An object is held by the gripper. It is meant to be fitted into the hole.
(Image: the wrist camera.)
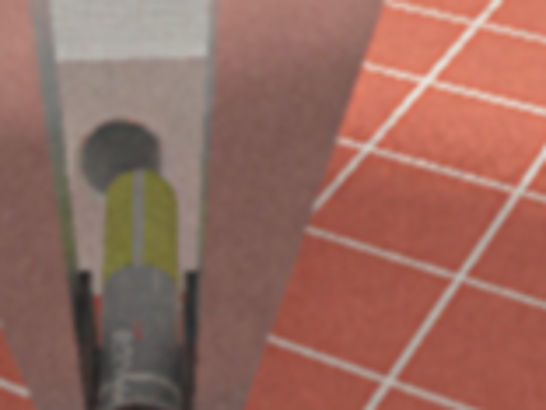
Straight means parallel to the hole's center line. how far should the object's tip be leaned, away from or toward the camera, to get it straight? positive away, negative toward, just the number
+4°

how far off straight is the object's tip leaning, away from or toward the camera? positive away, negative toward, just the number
-4°

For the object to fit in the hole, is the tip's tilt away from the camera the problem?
No

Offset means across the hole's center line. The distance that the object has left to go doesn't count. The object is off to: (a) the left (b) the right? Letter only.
b

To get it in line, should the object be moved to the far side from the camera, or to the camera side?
To the camera side, 1.1 mm.

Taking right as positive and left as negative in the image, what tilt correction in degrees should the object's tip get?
-2°
